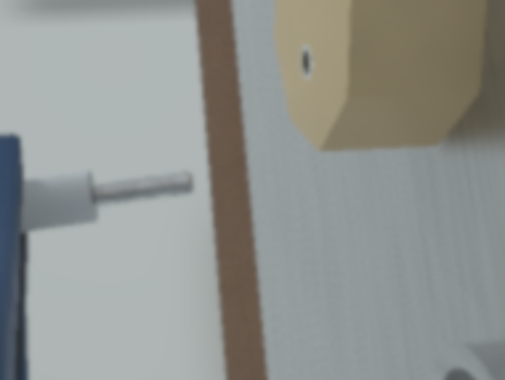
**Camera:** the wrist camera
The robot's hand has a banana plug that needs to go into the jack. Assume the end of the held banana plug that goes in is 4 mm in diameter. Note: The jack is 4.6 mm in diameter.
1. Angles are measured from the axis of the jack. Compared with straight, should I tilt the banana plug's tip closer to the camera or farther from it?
Farther from the camera.

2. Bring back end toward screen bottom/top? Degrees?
Toward screen top, 6°

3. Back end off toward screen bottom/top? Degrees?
Toward screen bottom, 6°

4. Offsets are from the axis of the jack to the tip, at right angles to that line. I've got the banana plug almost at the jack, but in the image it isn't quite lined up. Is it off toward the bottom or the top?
bottom

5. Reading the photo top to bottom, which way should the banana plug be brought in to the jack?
Toward the top
